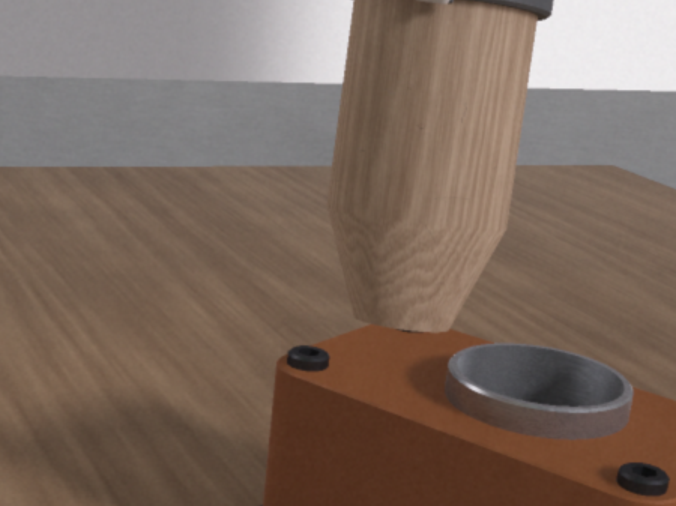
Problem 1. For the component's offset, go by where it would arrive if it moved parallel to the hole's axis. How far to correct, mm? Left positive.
-21.3 mm
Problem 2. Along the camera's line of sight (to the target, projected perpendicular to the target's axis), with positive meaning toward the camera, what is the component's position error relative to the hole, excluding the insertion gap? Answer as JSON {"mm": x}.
{"mm": 21.4}
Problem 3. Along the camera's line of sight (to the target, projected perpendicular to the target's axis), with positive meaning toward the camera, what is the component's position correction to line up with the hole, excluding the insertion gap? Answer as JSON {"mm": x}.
{"mm": -21.4}
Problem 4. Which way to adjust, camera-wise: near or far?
Far.
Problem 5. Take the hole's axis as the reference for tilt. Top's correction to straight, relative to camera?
11° toward the camera.
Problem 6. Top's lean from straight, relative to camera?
11° away from the camera.
